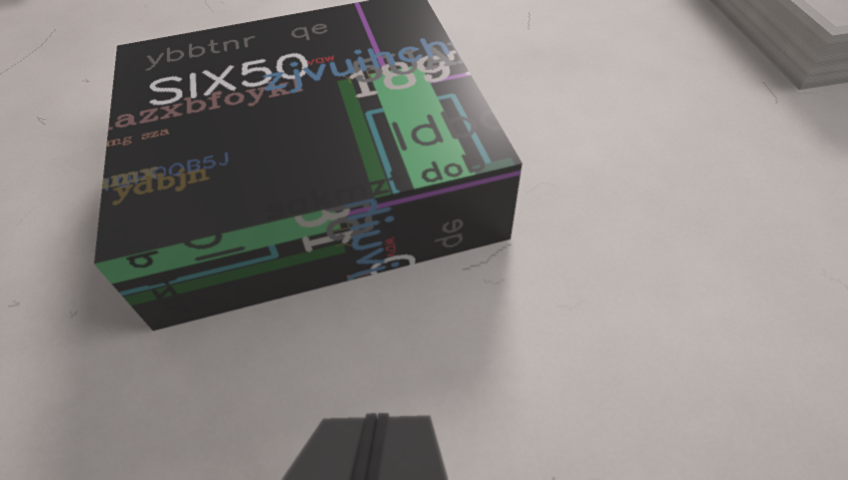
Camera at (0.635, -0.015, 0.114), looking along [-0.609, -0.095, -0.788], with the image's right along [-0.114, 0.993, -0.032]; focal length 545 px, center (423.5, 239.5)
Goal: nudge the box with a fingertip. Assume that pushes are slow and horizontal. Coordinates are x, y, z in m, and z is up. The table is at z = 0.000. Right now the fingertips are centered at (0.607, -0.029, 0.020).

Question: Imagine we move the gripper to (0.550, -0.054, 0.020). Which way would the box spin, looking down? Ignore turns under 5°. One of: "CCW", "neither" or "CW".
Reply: neither

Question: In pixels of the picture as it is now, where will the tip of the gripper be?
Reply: (314, 191)

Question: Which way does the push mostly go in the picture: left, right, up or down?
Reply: up

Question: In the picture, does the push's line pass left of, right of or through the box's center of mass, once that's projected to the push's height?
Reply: Through it
